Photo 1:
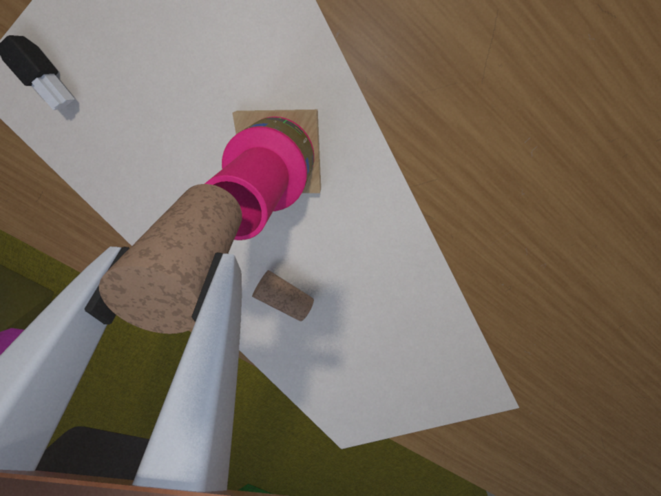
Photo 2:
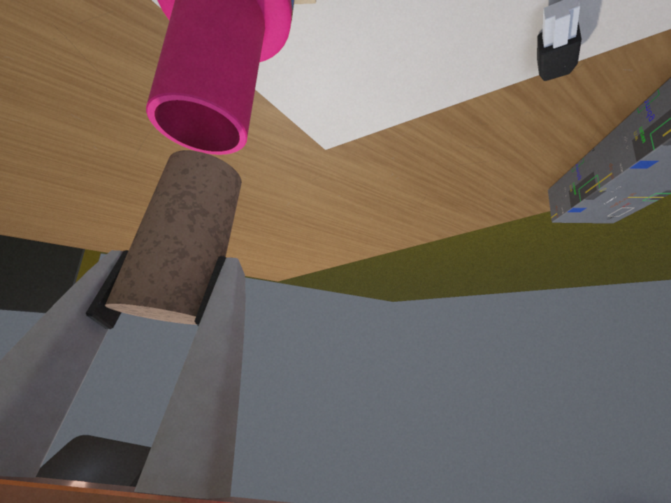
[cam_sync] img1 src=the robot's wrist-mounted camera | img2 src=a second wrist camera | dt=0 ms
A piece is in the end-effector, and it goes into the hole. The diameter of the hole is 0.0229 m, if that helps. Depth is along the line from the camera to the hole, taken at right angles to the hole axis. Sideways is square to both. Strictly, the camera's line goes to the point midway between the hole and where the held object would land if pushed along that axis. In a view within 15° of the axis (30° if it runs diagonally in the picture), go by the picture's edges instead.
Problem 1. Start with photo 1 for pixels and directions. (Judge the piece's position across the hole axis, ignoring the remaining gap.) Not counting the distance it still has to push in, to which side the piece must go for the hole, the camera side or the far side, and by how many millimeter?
To the far side, 1.9 mm.
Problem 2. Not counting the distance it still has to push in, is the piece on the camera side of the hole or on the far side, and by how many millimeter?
On the camera side, 1.9 mm.
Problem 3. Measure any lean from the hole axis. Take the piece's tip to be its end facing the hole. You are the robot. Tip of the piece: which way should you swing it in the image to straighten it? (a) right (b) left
a
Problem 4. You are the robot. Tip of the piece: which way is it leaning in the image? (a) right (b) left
b
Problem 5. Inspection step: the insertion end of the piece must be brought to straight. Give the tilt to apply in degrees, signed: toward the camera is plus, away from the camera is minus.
-3°
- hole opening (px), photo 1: (232, 210)
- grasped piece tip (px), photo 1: (212, 211)
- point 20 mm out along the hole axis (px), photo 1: (210, 235)
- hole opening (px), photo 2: (199, 128)
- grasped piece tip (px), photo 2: (206, 173)
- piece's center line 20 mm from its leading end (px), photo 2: (186, 235)
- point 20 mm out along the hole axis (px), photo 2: (185, 191)
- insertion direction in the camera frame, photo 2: [0.07, -0.96, 0.27]
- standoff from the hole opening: 11.7 mm
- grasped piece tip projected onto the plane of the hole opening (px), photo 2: (213, 139)
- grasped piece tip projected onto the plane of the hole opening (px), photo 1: (224, 198)
